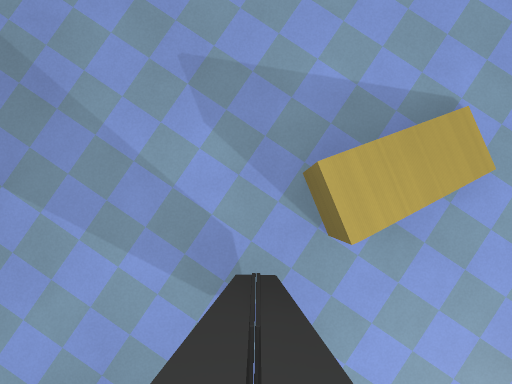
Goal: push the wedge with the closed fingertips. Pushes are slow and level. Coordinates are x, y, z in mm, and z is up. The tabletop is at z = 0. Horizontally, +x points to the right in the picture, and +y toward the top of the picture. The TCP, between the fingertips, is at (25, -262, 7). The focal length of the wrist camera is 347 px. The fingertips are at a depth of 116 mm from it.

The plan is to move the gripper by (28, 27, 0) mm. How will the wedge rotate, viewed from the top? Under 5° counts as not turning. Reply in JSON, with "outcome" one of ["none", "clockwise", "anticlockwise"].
{"outcome": "none"}
